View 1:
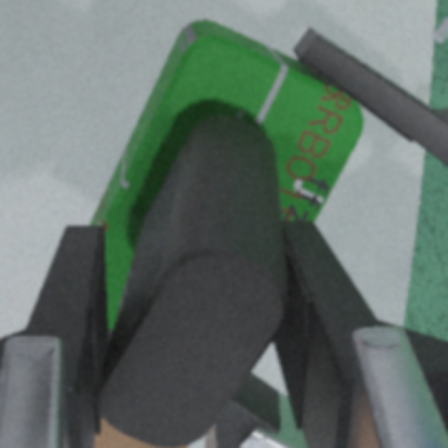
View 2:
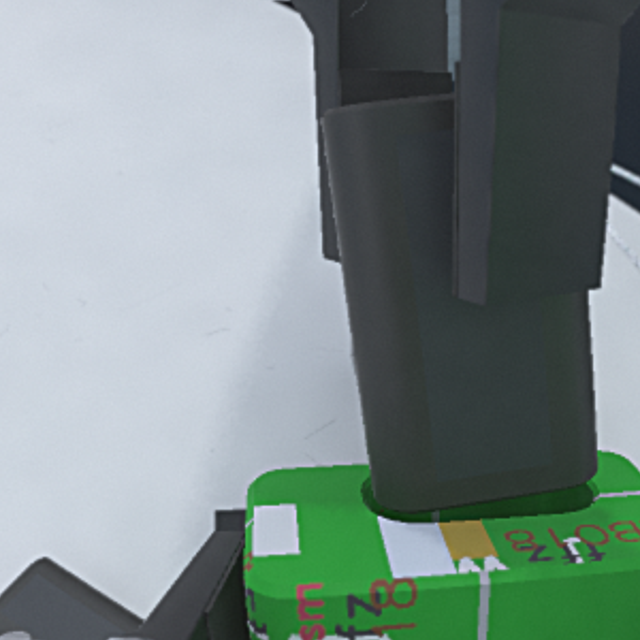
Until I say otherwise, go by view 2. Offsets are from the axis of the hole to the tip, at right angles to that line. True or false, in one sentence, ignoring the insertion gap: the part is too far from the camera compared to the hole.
False, it is not too far from the camera.
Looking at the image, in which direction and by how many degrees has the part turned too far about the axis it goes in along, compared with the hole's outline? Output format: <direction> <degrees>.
clockwise 2
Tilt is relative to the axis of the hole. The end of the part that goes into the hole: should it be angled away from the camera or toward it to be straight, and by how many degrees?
Away from the camera, 2°
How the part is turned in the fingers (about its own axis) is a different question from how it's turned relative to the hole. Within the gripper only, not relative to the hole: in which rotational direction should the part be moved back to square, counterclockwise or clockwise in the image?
Counterclockwise
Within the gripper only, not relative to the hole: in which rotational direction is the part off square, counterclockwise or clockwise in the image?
Clockwise
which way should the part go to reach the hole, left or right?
left
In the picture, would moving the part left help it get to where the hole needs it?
Yes
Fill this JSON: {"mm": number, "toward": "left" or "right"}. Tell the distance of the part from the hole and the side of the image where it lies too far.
{"mm": 1, "toward": "right"}
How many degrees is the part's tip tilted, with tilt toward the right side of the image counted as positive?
7°
